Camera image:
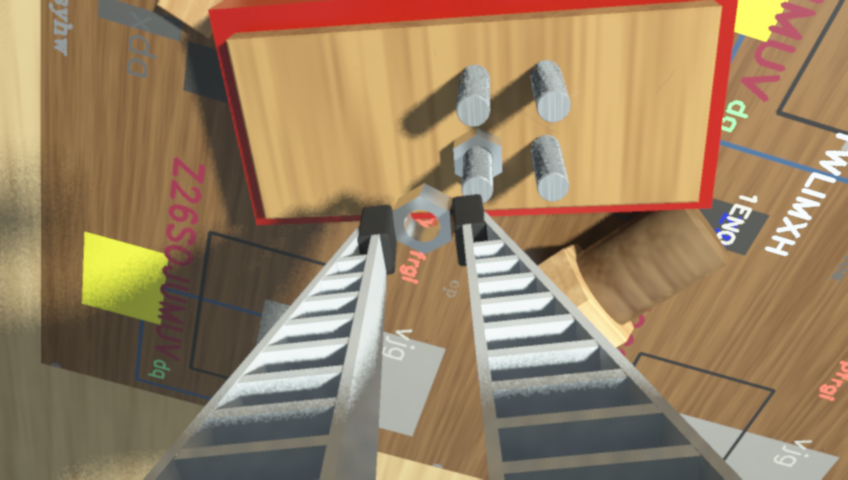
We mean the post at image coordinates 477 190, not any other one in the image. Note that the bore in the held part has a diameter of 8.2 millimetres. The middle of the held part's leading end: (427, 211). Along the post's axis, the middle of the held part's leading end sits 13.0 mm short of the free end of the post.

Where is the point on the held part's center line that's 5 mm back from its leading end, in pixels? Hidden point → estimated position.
(423, 222)

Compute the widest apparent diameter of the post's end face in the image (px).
31 px

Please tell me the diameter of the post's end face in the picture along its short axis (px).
28 px

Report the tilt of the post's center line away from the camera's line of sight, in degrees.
25 degrees

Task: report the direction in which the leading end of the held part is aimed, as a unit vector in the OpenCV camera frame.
[0.17, -0.50, 0.85]

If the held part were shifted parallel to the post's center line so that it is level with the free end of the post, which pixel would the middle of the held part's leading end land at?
(431, 187)

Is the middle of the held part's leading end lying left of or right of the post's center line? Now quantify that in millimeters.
left, 11.3 mm

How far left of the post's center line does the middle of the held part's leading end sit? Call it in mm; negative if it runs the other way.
+11.3

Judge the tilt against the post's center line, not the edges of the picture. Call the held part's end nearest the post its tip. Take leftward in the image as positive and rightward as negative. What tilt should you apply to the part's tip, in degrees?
5°

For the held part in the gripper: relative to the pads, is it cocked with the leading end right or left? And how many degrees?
right, 10 degrees
